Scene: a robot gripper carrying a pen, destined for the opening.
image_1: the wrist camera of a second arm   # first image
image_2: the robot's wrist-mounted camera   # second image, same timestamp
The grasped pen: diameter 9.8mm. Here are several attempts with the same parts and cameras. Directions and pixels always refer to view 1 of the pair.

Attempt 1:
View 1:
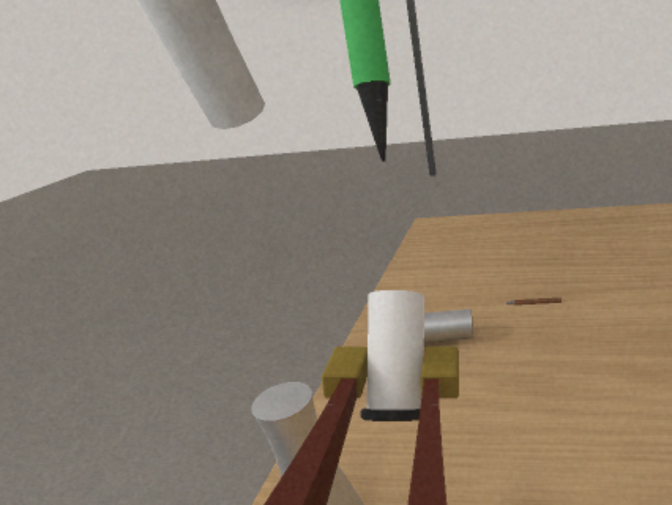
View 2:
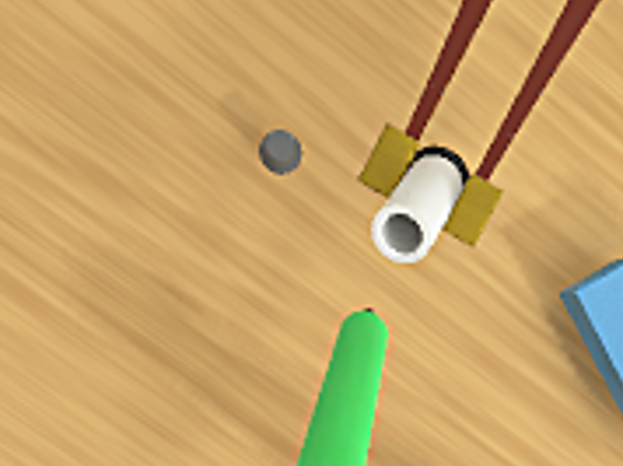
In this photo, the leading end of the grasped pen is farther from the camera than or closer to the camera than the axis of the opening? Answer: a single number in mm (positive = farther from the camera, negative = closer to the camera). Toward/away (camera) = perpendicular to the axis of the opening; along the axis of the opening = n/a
-1.9
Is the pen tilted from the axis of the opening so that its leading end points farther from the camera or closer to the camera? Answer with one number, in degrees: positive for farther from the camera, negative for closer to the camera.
19
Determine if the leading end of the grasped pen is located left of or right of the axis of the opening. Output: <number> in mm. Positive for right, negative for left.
-3.9

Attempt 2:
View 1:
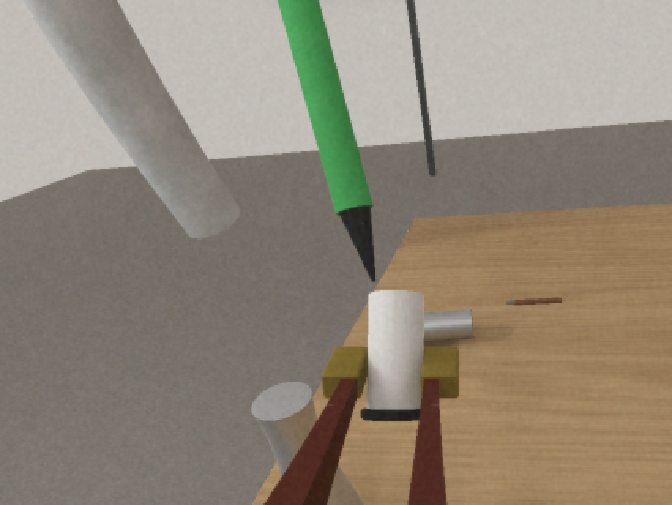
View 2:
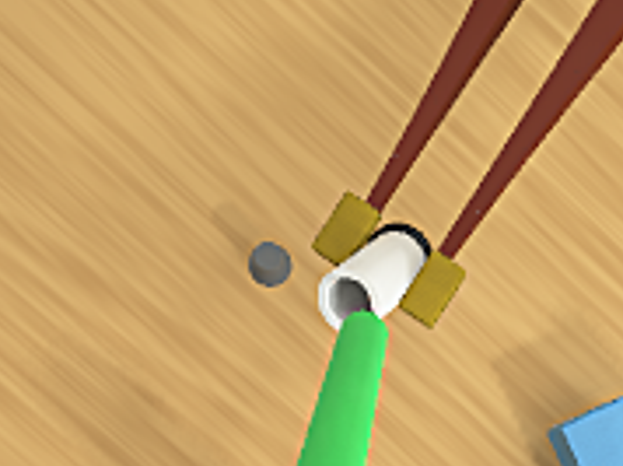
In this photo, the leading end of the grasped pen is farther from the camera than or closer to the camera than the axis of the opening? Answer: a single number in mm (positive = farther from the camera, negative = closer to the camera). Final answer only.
-2.2
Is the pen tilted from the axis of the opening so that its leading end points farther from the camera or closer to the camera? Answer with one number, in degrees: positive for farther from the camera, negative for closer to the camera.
11
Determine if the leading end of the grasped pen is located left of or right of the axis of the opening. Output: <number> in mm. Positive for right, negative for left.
-6.0
